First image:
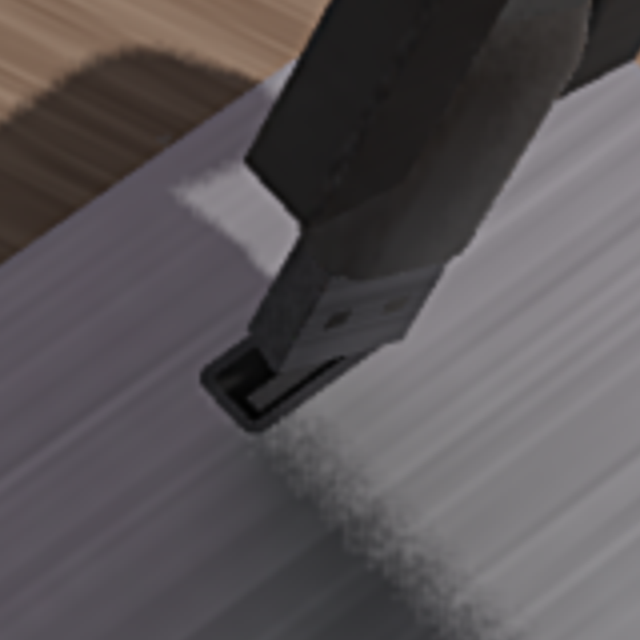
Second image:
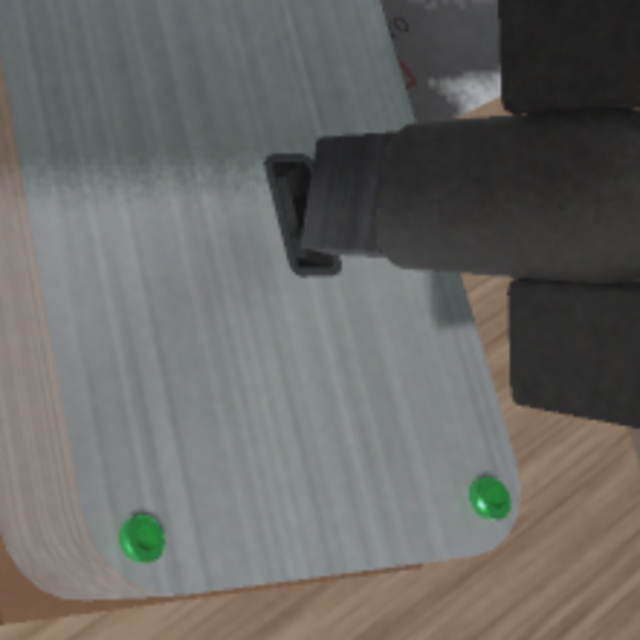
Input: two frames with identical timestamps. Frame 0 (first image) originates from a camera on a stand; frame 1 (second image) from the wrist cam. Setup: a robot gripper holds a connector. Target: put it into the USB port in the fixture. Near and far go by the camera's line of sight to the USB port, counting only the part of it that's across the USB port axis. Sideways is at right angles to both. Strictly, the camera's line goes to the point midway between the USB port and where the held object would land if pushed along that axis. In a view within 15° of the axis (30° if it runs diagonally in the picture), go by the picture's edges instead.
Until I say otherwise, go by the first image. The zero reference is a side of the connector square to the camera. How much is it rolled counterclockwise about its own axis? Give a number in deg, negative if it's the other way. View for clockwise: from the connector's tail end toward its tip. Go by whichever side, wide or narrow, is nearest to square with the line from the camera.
-36
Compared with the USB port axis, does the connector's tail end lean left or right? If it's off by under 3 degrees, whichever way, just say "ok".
right
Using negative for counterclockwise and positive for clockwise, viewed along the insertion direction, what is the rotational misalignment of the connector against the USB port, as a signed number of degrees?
+12°
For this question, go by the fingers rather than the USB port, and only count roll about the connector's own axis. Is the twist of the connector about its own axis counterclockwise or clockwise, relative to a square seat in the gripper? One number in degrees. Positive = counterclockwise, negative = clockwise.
-12
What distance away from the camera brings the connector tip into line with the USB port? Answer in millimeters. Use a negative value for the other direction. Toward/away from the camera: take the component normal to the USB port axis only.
+1.4
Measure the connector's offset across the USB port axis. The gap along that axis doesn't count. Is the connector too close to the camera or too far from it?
Too close
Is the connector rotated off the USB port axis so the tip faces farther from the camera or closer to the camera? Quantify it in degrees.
14 degrees closer
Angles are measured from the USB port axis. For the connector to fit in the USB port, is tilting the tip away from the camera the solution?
Yes
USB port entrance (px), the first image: (294, 355)
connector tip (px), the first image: (324, 335)
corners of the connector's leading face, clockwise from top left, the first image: (244, 328), (373, 295), (404, 341), (274, 376)
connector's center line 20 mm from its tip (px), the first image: (422, 166)
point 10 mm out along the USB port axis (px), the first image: (307, 292)
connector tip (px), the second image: (324, 196)
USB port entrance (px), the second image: (302, 214)
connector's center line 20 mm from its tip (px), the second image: (475, 195)
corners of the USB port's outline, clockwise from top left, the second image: (270, 162), (307, 162), (334, 267), (297, 268)
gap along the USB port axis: 6.7 mm
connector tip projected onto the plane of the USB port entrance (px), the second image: (285, 215)
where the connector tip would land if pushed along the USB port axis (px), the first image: (315, 376)
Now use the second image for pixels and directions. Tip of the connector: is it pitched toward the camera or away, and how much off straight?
Away, 8°
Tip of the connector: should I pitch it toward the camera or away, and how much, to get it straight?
Toward, 8°
